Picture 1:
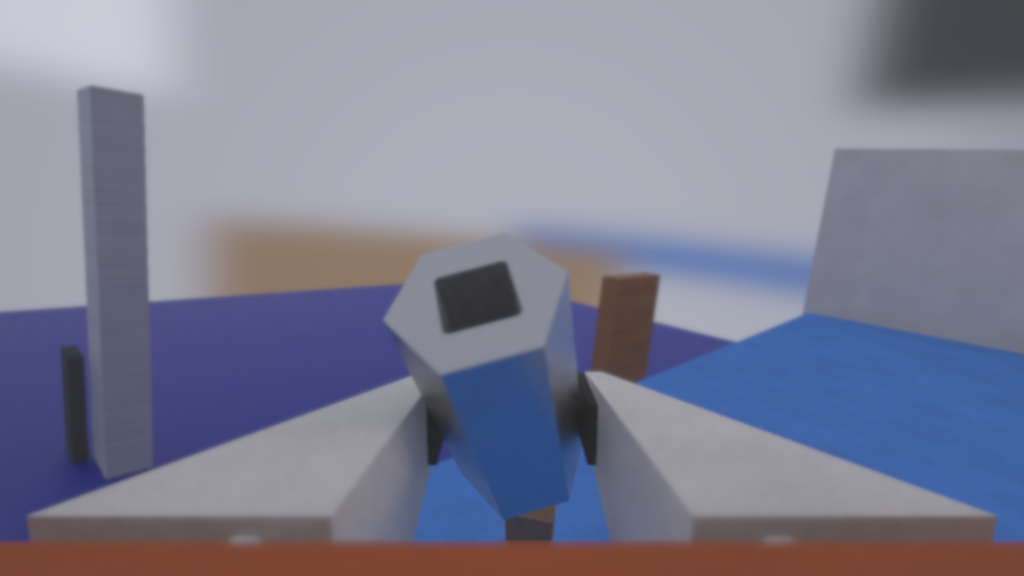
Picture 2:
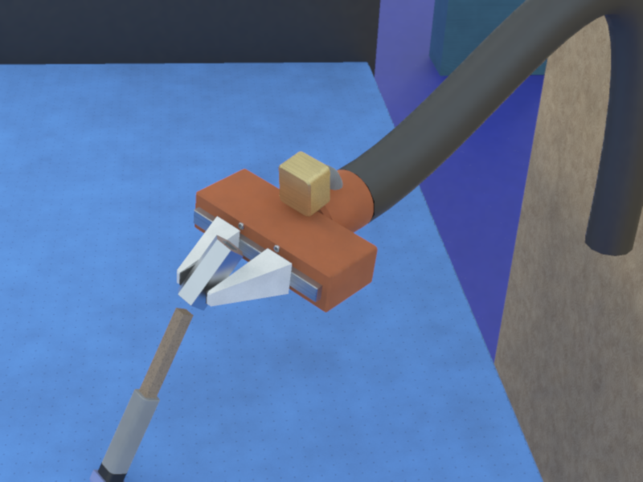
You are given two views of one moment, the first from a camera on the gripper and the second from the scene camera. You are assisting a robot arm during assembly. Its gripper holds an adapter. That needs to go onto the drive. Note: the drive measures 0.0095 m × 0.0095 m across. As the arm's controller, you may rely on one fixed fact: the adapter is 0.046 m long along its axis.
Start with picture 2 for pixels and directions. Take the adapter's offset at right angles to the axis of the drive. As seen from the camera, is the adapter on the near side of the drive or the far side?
near
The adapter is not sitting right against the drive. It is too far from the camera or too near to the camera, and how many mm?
Too near to the camera, by 3 mm.
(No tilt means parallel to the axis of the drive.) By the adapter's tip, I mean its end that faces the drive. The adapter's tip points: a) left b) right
a
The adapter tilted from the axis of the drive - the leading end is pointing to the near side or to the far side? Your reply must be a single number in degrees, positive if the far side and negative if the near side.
-2
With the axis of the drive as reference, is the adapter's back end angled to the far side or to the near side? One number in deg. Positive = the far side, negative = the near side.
2
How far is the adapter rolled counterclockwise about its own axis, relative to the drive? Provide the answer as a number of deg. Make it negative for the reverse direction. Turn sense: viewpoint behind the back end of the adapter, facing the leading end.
23
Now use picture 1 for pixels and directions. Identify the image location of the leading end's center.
[522, 457]
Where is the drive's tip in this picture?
[532, 495]
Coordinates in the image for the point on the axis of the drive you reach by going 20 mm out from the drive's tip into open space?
[535, 434]
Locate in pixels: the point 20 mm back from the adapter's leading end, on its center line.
[507, 401]
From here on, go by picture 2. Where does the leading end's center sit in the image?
[190, 300]
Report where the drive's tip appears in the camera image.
[184, 311]
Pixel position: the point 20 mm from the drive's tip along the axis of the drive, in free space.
[196, 285]
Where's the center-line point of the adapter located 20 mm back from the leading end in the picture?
[207, 276]
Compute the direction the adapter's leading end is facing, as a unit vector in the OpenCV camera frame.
[-0.59, 0.80, 0.14]
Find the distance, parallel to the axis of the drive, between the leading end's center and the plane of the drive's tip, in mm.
10 mm
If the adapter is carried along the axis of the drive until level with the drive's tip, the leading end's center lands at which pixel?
[184, 313]
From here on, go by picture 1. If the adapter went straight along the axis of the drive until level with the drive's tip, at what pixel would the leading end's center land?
[522, 485]
